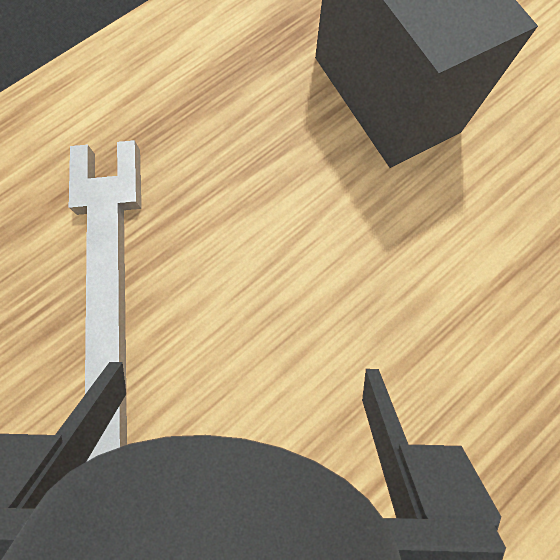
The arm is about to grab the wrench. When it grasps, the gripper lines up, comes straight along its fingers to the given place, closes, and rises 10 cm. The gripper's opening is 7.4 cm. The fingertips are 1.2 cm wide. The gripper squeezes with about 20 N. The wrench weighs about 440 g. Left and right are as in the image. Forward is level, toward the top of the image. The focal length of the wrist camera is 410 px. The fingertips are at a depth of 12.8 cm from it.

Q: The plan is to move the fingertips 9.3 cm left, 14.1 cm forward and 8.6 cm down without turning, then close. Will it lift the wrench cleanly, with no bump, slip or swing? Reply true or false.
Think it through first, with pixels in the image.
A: Open fingertips: (43, 139) and (166, 142)
Their height above the table: 3.2 cm
Way in: clear.
Between the pads: nothing. They close 2.2 cm short of it.
Answer: false

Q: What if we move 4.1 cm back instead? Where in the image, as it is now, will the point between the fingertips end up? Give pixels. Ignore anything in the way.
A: (241, 527)

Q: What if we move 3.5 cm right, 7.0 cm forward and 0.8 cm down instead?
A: (343, 187)
